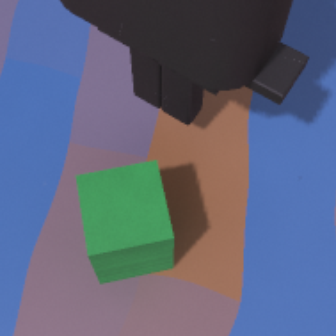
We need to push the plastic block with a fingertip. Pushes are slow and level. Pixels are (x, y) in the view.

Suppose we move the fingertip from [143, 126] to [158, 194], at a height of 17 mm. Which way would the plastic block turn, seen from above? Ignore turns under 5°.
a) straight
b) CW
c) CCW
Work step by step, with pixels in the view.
In the view, it goes mostly down.
The center of mass is at [127, 225].
The push's line passes right of the center of mass.
Pushing down, right of the center of mass, turns it clockwise.
Answer: b
